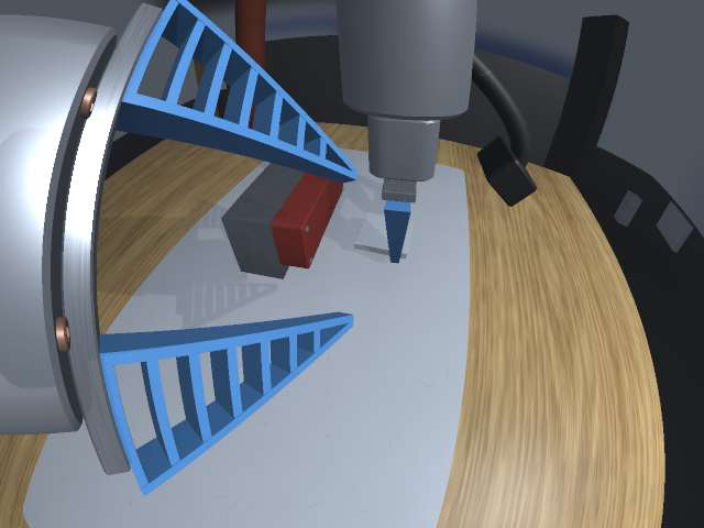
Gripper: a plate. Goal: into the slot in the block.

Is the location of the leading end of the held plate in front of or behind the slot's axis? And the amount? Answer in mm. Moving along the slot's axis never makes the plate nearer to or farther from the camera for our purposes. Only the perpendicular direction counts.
Can't tell exactly from this view: somewhere between 2.0 mm in front and 15.0 mm behind. A closer look or another angle would help.

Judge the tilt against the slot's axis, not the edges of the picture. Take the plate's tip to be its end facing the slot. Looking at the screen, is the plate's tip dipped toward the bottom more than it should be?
No

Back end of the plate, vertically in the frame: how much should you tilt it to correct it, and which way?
3°, up

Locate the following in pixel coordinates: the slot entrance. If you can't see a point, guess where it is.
(325, 220)

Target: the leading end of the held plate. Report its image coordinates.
(360, 229)

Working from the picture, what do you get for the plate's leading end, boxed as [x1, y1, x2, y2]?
[354, 212, 367, 248]

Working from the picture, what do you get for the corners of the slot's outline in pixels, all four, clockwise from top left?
(331, 203), (331, 209), (318, 238), (318, 232)

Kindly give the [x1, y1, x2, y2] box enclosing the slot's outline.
[318, 203, 331, 238]

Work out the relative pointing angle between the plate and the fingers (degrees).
93 degrees

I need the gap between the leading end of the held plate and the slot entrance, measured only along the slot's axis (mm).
30.8 mm

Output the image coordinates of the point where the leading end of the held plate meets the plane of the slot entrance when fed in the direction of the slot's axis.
(325, 224)

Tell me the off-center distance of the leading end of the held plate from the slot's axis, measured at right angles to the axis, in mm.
5.3 mm
